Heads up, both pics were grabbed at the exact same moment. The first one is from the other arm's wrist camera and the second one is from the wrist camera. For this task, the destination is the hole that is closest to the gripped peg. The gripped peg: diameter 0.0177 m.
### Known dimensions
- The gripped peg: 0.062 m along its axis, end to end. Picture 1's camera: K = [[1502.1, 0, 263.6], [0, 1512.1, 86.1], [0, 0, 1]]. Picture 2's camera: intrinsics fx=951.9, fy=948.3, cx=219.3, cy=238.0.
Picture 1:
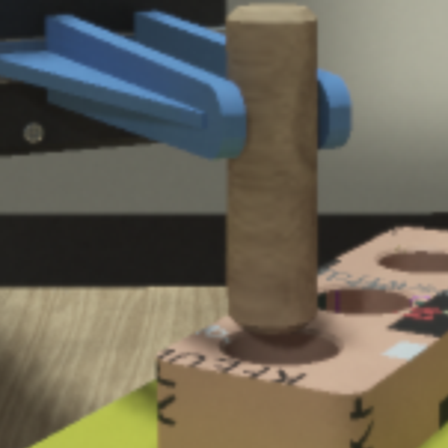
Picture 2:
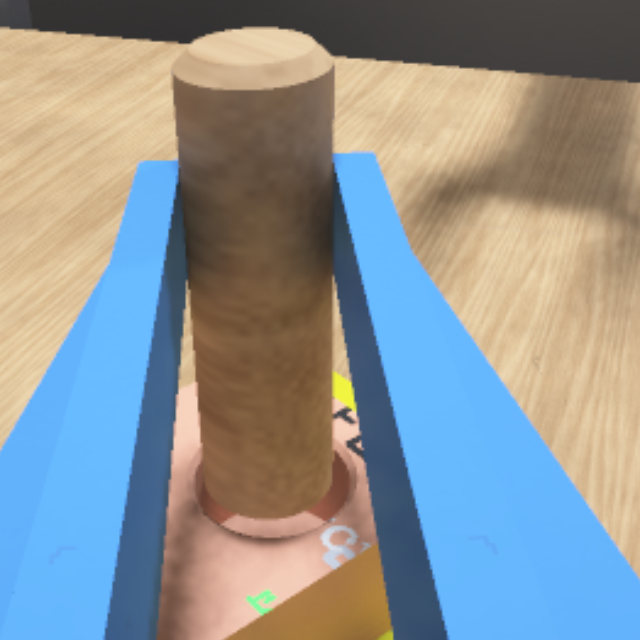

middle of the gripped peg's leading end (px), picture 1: (272, 323)
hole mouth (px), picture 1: (281, 345)
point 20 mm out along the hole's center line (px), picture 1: (281, 244)
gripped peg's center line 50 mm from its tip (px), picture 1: (272, 71)
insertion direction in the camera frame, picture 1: [0.00, 0.99, 0.15]
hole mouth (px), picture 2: (271, 474)
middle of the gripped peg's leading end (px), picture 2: (268, 484)
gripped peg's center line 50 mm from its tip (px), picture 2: (255, 150)
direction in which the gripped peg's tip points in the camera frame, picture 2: [0.05, 0.88, 0.47]
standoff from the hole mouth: 3 mm
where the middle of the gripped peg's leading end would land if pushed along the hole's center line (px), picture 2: (268, 499)
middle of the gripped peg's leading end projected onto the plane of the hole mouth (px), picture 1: (272, 337)
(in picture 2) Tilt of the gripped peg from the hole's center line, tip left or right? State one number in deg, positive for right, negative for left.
0
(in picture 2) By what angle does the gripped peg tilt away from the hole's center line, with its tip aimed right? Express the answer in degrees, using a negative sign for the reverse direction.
0
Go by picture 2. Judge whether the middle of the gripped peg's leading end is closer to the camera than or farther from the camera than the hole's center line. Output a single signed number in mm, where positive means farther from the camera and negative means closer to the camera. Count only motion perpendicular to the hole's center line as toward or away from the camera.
-5
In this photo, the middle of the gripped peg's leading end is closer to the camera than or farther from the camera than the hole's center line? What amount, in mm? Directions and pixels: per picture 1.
farther, 5 mm
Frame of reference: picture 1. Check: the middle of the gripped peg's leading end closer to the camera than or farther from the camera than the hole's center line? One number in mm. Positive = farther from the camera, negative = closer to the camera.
+5
